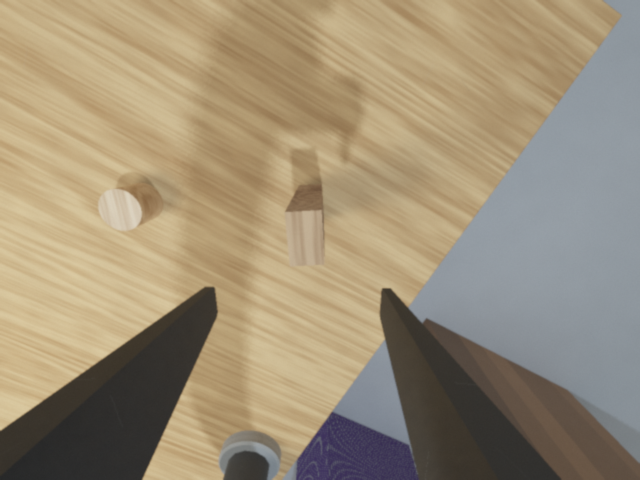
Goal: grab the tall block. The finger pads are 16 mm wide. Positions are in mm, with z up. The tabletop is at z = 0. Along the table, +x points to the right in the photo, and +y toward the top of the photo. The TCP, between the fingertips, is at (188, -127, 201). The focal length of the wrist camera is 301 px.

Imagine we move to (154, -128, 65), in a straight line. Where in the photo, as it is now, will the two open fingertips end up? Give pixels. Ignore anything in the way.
(229, 226) and (316, 226)

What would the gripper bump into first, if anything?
The tall block
